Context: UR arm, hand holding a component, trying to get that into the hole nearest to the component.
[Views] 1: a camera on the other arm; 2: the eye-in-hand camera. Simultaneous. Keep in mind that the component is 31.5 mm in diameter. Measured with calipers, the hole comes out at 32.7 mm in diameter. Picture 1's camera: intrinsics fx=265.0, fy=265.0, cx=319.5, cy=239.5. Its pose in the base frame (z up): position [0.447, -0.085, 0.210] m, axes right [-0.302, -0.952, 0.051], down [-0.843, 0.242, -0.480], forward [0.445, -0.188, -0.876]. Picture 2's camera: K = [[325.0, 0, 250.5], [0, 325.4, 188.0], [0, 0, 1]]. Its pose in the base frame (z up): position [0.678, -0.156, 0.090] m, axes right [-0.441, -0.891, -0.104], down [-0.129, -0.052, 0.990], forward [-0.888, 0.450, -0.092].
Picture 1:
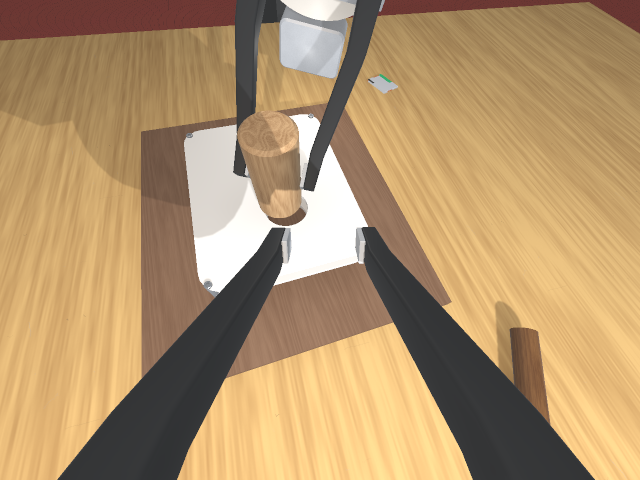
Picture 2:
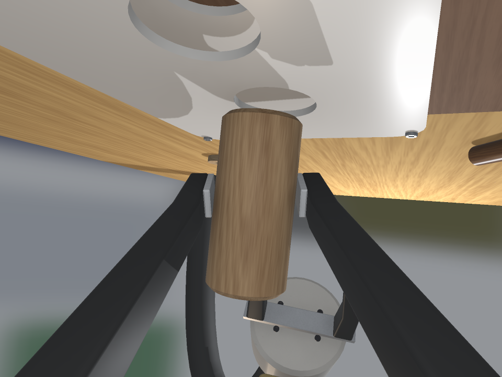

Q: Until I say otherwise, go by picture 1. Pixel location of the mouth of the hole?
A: (286,207)
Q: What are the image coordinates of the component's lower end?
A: (280,200)
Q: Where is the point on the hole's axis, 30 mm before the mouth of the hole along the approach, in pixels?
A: (283,180)
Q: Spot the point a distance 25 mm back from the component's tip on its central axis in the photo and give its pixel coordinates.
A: (276,180)
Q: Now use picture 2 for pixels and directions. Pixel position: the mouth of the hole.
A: (274,104)
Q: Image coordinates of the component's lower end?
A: (262,117)
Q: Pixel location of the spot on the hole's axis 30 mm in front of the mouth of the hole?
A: (267,179)
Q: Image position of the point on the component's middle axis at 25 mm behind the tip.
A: (256,181)
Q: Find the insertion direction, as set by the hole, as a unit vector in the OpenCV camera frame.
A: [0.10, -0.99, 0.09]
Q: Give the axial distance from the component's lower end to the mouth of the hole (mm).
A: 6.2
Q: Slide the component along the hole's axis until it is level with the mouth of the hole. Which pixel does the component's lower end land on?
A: (264,102)
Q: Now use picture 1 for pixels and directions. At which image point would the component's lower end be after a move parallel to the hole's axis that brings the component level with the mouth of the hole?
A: (281,205)
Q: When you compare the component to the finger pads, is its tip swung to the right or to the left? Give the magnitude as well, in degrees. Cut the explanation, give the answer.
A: 6° right
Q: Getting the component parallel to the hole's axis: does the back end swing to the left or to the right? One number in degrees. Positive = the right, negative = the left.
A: 1
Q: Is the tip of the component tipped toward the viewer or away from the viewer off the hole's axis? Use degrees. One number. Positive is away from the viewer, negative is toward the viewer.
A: 5
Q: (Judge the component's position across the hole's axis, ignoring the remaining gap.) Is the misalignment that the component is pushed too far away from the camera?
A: Yes
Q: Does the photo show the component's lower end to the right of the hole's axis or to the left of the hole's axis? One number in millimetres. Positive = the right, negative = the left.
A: -3.7
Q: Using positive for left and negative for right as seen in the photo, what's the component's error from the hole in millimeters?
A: +3.7 mm
